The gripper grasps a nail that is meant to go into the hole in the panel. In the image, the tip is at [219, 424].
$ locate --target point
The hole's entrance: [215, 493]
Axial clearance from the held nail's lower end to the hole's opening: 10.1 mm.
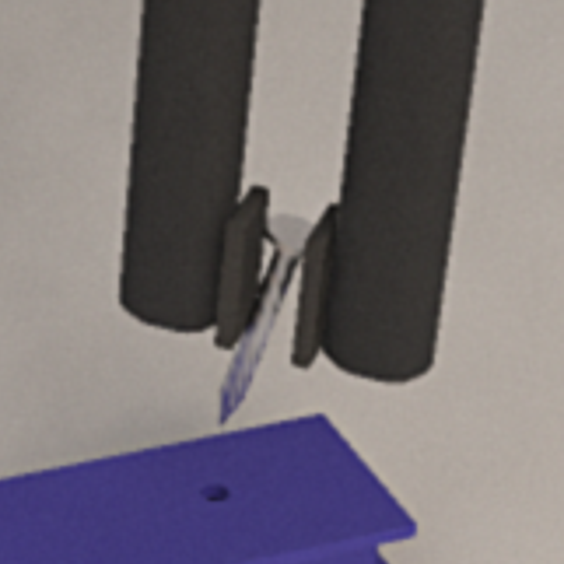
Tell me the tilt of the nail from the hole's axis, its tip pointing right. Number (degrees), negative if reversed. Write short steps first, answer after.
Tip at [219, 424]
20 mm back along its center line: [277, 280]
If it were straight, that would be at [235, 271]
The difference has a component of 42.4 px right
At about 9.31 px/mm, that's 42.4 / 9.31 = 4.6 mm
Its tail end leans asin(4.6 / 20) = 13° that way, so its tip points left
So: -13
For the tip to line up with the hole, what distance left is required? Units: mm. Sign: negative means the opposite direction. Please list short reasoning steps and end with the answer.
Tip at [219, 424], hole at [215, 493]
Gap along the axis ≈ 10.1 mm
Pushed straight in, it lands at [212, 498]
Its miss has a component of 2.0 px left
Scale that way ≈ 8.9 px/mm
Offset = 2.0 / 8.9 = 0.2 mm
So: -0.2
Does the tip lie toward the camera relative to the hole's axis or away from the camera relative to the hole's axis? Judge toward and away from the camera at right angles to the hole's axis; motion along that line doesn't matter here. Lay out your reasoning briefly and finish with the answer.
Tip at [219, 424], hole at [215, 493]
Gap along the axis ≈ 10.1 mm
Pushed straight in, it lands at [212, 498]
Its miss has a component of 5.5 px toward the camera
Scale that way ≈ 5.13 px/mm
Offset = 5.5 / 5.13 = 1.1 mm
So: Toward
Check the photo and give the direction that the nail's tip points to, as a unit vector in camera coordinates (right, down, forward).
[-0.26, 0.75, 0.60]
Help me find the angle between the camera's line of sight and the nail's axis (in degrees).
56 degrees
